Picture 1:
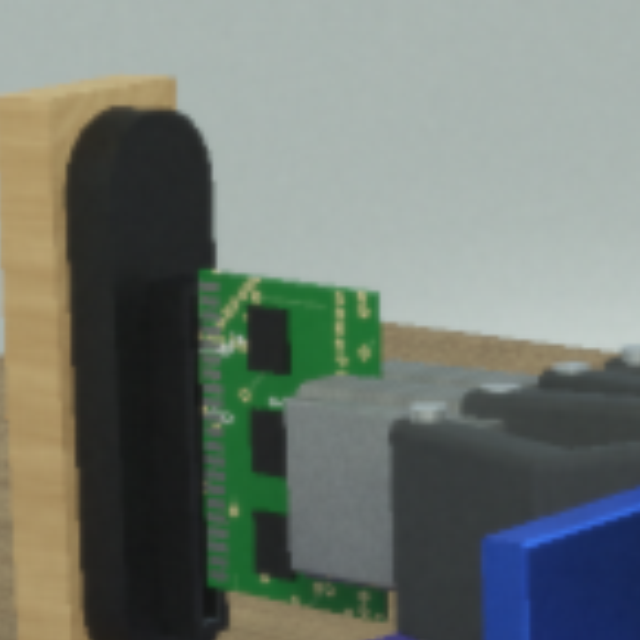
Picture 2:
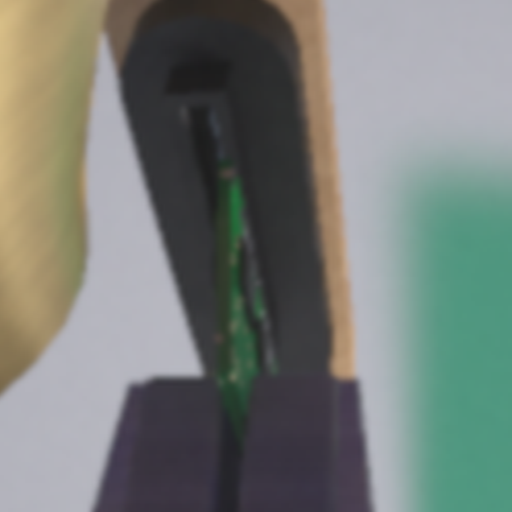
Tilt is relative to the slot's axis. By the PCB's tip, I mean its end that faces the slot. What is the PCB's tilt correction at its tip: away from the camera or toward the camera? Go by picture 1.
The tip needs 6° toward the camera.

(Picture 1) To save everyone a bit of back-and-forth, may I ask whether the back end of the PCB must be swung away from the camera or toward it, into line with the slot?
Away

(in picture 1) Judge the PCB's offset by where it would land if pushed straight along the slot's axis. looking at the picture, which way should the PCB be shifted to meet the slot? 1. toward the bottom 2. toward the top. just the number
1

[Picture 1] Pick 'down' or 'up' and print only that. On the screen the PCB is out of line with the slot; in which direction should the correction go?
down

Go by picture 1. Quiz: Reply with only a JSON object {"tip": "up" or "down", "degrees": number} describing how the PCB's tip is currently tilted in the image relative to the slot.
{"tip": "up", "degrees": 2}

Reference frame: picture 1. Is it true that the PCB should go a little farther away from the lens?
Yes
